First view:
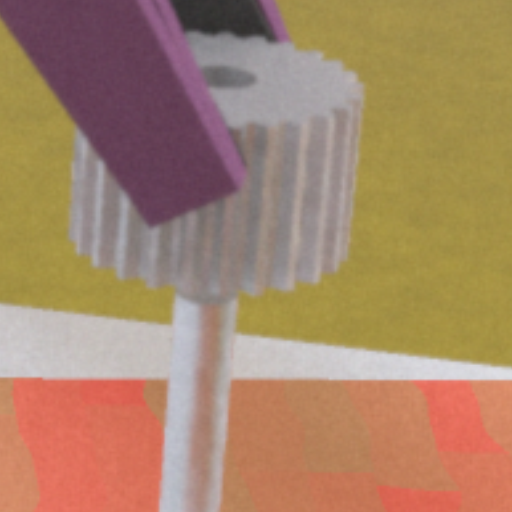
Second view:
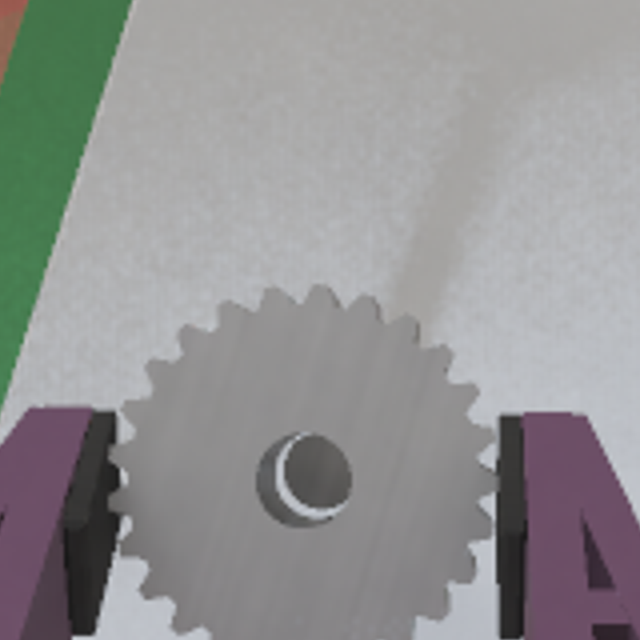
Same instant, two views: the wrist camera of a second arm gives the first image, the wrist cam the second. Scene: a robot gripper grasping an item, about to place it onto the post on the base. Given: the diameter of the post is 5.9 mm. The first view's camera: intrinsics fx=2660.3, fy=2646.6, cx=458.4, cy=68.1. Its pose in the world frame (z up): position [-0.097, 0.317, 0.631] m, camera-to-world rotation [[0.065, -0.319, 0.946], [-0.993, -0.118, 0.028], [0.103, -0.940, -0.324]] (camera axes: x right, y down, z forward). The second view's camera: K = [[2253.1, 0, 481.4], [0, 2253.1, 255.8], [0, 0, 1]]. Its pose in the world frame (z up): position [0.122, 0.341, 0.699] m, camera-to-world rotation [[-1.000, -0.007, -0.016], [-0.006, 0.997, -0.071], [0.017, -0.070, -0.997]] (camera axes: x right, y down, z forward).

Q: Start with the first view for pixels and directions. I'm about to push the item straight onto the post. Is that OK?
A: Yes. It's lined up and straight, so push it straight on.

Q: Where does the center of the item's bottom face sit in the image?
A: (209, 239)

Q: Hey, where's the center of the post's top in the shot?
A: (206, 292)

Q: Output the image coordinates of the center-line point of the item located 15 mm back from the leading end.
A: (221, 88)

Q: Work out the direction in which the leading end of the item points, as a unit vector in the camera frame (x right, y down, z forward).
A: [-0.10, 0.94, 0.32]

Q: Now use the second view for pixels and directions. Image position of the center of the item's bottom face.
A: (318, 474)

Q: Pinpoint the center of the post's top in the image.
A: (322, 470)

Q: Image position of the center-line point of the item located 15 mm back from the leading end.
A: (304, 480)

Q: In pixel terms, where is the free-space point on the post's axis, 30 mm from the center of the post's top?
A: (296, 482)

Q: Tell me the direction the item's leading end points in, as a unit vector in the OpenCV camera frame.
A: [-0.01, 0.07, 1.00]

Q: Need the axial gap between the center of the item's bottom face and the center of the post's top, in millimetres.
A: 5.4 mm

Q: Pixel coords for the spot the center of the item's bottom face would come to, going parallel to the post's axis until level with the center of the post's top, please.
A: (322, 472)

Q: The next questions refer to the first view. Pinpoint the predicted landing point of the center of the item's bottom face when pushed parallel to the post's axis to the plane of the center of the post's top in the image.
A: (205, 291)
